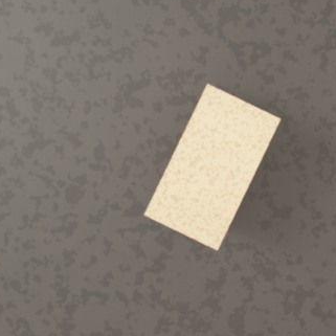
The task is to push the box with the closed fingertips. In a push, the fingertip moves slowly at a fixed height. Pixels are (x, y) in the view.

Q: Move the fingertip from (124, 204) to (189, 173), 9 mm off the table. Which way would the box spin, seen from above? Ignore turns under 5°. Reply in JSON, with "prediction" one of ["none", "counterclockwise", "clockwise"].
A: {"prediction": "counterclockwise"}
